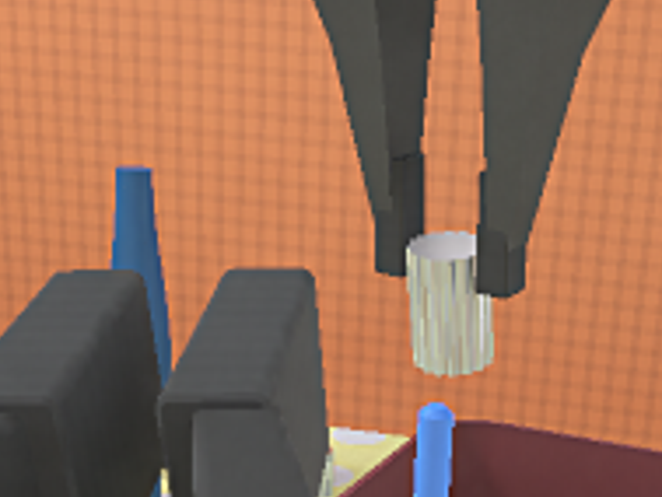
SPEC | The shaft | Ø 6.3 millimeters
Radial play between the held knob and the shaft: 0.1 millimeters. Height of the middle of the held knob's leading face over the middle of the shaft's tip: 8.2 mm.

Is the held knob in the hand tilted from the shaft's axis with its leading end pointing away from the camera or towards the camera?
Away
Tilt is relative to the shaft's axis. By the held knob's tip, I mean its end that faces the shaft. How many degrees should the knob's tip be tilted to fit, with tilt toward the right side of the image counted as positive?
-5.4°
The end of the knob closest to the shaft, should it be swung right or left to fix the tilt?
It should be swung left.
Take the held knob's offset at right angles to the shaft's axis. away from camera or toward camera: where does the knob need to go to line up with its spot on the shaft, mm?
toward camera, 3.2 mm
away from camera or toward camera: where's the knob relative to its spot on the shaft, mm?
away from camera, 3.2 mm
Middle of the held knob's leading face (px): (453, 358)
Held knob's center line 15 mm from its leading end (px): (450, 280)
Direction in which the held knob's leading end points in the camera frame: [0.02, 0.88, 0.47]
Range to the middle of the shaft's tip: 21.3 cm
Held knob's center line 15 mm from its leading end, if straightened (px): (458, 276)
